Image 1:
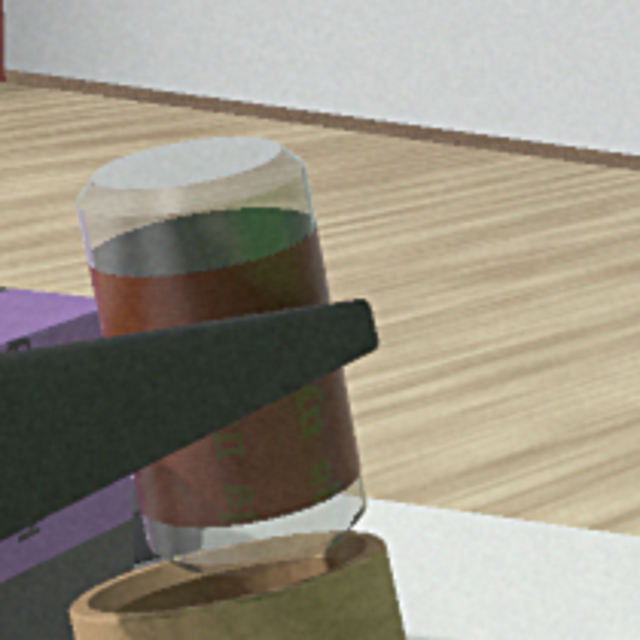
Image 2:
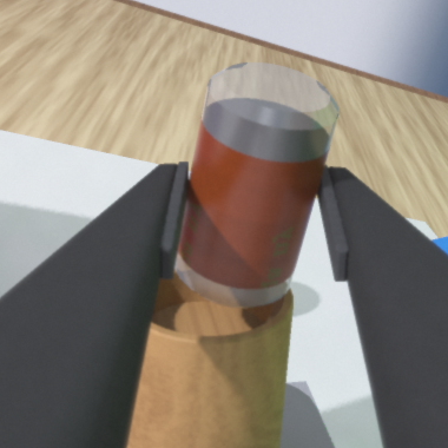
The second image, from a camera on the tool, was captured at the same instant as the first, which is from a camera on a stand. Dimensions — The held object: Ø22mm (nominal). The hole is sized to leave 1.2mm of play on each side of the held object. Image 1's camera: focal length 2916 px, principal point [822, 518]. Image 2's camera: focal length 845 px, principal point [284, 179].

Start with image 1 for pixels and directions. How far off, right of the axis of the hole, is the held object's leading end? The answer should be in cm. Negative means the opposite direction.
0.40
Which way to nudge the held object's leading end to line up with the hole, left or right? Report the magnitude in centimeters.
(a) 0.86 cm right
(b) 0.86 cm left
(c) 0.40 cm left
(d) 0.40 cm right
c
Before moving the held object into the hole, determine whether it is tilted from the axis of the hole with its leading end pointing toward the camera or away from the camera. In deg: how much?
Away, 11°
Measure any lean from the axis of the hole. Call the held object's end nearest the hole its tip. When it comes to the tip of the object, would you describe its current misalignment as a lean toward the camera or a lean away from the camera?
Away
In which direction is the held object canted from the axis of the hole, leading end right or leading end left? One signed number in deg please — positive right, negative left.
-1
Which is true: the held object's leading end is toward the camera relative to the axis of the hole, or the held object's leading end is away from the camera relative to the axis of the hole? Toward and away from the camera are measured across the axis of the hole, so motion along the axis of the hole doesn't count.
Toward
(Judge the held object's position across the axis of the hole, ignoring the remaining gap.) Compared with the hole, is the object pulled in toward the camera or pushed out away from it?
Pulled in
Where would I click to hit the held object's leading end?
[261, 539]
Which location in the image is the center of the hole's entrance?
[228, 572]
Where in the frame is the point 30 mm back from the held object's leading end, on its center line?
[205, 254]
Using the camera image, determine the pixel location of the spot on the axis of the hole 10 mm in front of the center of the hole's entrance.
[206, 477]
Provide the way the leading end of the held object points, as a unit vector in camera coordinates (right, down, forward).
[0.11, 0.92, 0.37]
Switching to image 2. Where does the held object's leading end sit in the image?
[231, 276]
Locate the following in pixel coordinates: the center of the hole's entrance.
[207, 292]
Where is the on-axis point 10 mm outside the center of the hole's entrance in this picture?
[209, 244]
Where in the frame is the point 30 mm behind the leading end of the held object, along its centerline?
[264, 135]
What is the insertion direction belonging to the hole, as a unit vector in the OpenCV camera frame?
[-0.08, 0.92, 0.39]
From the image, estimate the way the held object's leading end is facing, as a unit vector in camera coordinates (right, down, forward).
[-0.22, 0.85, 0.49]
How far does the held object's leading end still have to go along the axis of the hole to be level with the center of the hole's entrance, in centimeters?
0.29 cm
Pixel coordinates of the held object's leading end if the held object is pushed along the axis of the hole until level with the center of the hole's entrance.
[230, 290]
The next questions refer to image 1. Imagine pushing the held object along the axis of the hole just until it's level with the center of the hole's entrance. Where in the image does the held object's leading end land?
[268, 567]
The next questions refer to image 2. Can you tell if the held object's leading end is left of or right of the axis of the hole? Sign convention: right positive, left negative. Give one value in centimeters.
0.42
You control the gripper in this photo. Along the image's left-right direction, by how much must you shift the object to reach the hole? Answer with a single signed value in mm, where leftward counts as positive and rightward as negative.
+4.2 mm
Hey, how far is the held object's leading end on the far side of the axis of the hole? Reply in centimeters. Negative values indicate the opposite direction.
0.12
